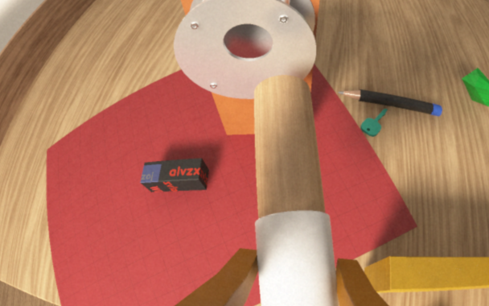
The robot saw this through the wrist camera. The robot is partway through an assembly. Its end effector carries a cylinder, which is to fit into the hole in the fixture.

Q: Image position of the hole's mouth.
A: [247, 43]

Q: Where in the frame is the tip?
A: [282, 93]

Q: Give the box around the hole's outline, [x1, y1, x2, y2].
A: [223, 23, 272, 61]

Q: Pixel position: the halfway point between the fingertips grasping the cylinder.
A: [297, 265]

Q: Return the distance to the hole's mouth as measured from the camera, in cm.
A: 17.6 cm

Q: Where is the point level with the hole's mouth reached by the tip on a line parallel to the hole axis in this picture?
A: [285, 50]

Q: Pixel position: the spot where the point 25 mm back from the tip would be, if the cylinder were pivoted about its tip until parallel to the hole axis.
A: [279, 131]

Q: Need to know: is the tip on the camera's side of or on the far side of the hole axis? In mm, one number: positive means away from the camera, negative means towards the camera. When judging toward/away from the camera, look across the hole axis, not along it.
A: +3.1

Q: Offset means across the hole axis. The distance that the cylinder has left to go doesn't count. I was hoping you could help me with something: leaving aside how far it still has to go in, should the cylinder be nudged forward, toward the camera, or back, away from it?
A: forward

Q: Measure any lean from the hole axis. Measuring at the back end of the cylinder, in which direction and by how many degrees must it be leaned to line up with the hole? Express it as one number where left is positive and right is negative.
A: +6.4°

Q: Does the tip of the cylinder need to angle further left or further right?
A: Further right

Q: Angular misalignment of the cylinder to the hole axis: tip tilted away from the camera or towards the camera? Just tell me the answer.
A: towards

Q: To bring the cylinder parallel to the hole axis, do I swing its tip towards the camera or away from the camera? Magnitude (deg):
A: 3.0 degrees away
